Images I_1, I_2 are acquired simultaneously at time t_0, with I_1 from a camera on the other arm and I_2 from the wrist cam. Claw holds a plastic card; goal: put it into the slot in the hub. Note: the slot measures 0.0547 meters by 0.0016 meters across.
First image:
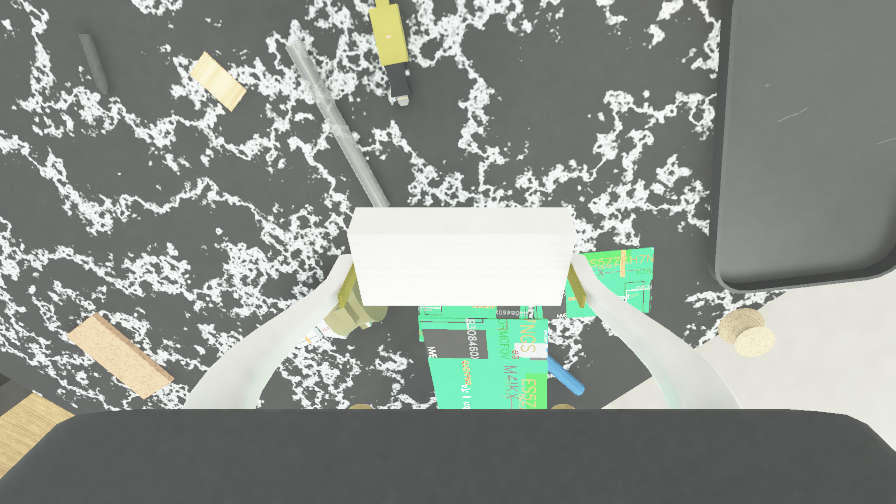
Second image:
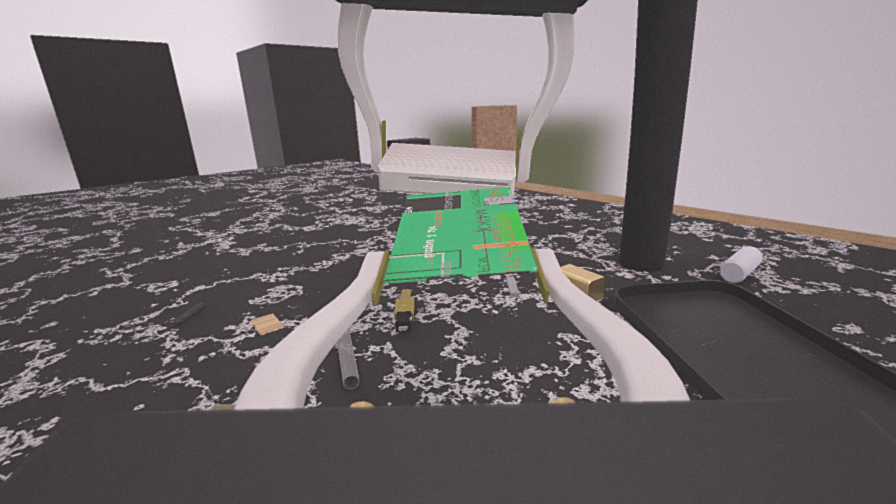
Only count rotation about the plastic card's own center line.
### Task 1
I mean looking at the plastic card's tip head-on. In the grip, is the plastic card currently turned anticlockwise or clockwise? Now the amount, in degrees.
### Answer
clockwise, 4°

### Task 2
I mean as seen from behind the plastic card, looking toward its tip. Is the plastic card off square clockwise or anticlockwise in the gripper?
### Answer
anticlockwise

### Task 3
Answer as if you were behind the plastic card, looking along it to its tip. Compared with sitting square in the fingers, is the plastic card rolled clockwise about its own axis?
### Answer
no

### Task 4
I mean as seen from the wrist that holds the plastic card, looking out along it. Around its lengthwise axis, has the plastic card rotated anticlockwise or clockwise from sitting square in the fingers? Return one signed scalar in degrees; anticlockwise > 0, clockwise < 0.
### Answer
4
